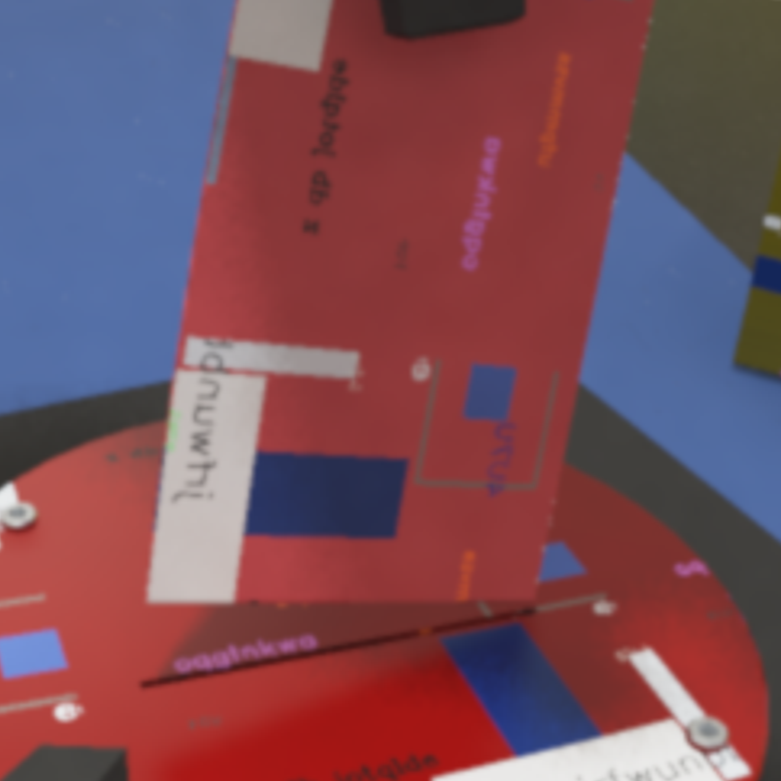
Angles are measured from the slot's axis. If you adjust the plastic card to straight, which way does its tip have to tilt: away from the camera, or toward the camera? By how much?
Away from the camera, 19 degrees
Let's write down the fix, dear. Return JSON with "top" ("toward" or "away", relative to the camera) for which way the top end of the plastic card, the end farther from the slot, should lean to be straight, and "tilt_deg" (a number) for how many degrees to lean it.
{"top": "toward", "tilt_deg": 19}
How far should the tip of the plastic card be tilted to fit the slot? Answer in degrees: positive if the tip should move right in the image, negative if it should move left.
+4°
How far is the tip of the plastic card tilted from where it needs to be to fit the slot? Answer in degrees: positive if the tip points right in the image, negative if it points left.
-4°
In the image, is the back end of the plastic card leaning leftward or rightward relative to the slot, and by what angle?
Rightward, 4°
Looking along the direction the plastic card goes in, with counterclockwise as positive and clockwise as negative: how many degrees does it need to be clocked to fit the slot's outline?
-2°
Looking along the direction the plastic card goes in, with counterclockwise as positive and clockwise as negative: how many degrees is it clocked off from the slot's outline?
2°
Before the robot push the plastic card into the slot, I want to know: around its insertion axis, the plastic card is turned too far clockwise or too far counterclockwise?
Too far counterclockwise
